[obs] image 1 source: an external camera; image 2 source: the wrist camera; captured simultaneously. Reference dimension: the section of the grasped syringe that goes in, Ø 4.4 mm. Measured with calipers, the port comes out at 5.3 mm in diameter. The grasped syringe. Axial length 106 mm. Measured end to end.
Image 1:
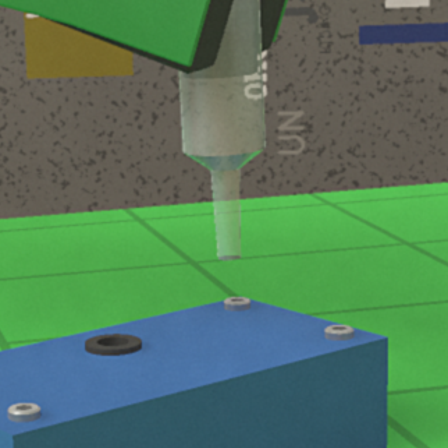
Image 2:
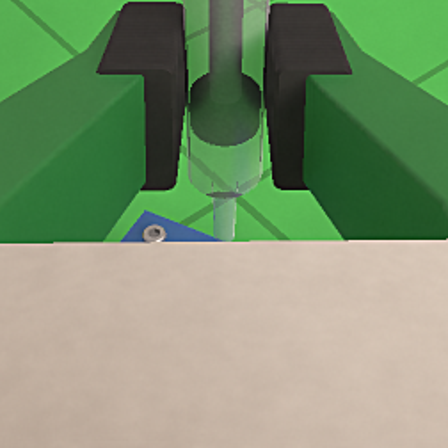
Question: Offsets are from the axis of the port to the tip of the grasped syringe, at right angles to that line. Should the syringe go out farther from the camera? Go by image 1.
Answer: Yes
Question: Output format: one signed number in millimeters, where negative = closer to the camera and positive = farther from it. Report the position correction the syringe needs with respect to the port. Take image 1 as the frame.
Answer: 4.2
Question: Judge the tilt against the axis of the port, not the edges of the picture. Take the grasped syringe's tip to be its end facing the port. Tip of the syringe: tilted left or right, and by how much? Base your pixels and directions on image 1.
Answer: Right by 2°
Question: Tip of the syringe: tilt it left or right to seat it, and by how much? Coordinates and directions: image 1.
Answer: Left by 2°
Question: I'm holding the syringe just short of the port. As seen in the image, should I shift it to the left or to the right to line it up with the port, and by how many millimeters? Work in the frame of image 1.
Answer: To the left, 18.8 mm
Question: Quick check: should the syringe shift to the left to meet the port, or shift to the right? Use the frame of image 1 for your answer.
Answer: It should shift to the left.
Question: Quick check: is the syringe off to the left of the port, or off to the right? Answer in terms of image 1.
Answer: It's off to the right.
